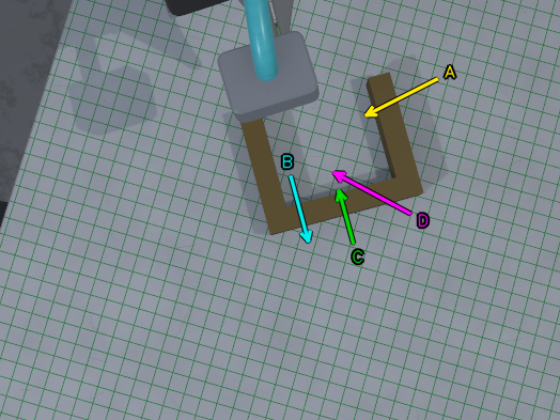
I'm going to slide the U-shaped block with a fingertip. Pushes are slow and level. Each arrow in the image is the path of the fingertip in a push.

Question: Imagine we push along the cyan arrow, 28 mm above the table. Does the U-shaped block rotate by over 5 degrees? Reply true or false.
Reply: true
